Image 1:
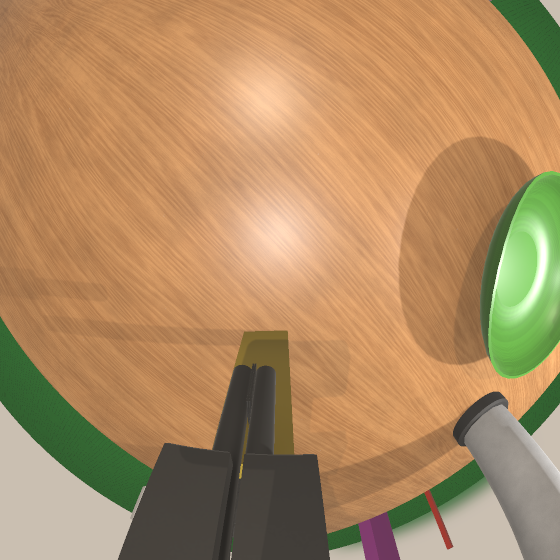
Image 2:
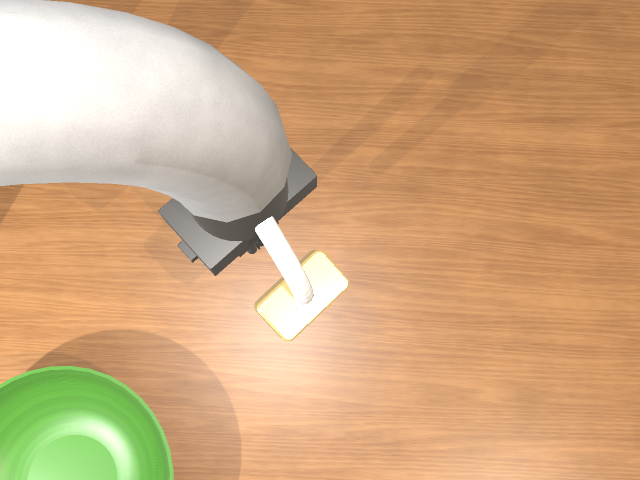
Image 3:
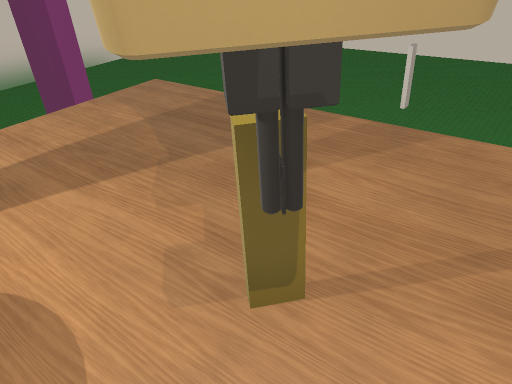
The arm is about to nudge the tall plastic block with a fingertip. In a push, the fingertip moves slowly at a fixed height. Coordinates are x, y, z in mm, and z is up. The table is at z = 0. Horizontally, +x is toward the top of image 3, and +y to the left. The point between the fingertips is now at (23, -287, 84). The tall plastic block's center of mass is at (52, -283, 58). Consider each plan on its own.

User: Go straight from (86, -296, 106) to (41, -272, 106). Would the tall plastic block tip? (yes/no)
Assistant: yes

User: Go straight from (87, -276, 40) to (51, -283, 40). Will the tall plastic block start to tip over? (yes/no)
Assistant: yes

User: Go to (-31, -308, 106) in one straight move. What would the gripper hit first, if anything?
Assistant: Nothing

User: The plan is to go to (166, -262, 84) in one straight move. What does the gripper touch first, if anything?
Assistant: The tall plastic block

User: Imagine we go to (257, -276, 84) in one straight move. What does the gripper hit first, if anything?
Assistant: The tall plastic block
